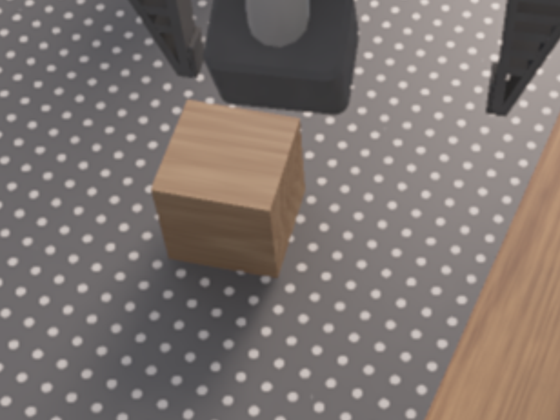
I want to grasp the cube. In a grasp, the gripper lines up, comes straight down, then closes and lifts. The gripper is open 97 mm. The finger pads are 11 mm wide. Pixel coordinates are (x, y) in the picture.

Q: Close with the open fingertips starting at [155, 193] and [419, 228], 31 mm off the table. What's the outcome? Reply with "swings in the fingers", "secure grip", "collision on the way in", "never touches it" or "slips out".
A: secure grip
